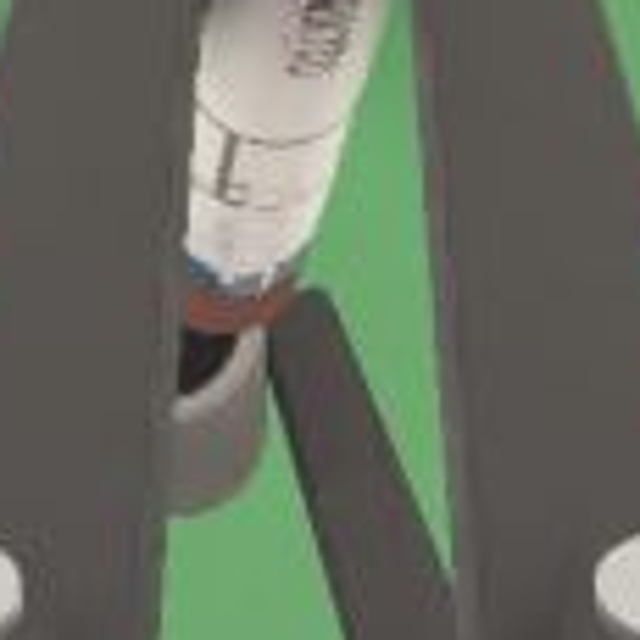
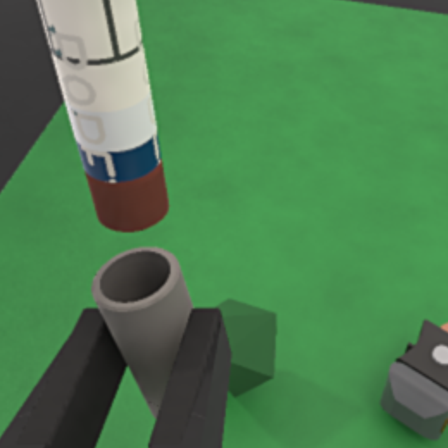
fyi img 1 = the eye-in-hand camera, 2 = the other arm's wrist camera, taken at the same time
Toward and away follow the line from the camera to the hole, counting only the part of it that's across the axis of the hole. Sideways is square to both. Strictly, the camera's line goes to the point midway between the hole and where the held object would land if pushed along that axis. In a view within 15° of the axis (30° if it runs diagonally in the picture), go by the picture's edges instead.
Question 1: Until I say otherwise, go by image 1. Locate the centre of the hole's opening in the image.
(159, 316)
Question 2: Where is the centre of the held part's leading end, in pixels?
(222, 261)
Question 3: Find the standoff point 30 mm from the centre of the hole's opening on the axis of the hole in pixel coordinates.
(135, 188)
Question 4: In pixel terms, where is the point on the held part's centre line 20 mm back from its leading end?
(250, 151)
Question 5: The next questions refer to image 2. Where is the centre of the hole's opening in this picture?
(135, 275)
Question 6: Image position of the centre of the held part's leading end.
(134, 214)
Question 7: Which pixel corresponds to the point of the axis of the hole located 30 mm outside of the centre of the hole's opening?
(65, 106)
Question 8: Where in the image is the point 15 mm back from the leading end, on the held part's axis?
(114, 119)
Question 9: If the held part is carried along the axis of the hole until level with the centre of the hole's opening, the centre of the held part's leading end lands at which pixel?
(160, 281)
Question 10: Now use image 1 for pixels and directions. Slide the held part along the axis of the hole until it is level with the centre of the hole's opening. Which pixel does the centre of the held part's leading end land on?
(227, 316)
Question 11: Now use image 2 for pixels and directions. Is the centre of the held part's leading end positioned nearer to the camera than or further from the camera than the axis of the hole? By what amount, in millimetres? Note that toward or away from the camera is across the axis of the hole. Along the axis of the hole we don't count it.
3.1 mm nearer
